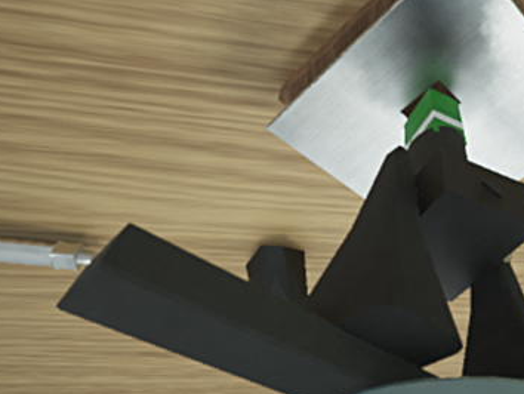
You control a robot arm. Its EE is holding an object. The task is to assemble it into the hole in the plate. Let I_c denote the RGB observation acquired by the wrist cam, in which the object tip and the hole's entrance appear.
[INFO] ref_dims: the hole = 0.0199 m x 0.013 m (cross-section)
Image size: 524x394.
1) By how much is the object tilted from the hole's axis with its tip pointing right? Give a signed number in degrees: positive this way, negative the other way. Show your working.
Tip at [429, 111]
50 mm back along its center line: [444, 220]
If it were straight, that would be at [434, 213]
The difference has a component of 9.5 px right
At about 3.66 px/mm, that's 9.5 / 3.66 = 2.6 mm
Its back end leans asin(2.6 / 50) = 3° that way, so its tip points left
=> -3
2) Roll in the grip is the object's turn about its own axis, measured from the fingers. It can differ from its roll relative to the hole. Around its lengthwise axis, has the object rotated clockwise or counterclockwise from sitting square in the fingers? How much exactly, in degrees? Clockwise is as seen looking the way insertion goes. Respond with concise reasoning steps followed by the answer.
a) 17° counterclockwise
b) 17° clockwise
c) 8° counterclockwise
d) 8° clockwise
Across its tip, its midline runs from [416, 105] to [442, 117]
Square in the fingers, that would run from [419, 102] to [439, 120]
So it's rolled about 17° counterclockwise
=> a
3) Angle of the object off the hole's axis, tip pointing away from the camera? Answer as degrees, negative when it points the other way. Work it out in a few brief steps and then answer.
If it were straight, the object would be seen about 33° from end-on
It's seen about 37° from end-on
Its back end leans 37 - 33 = 4° away from the camera, so its tip points towards the camera
=> -4
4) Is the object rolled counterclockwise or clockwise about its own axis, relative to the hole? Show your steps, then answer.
Across its tip, its midline runs from [416, 105] to [442, 117]
Matched to the hole, that would run from [419, 102] to [439, 120]
So it's rolled about 17° counterclockwise
=> Counterclockwise
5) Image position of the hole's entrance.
[430, 107]
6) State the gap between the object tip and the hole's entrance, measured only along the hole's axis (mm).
3.2 mm
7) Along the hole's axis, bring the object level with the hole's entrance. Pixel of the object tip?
[429, 107]
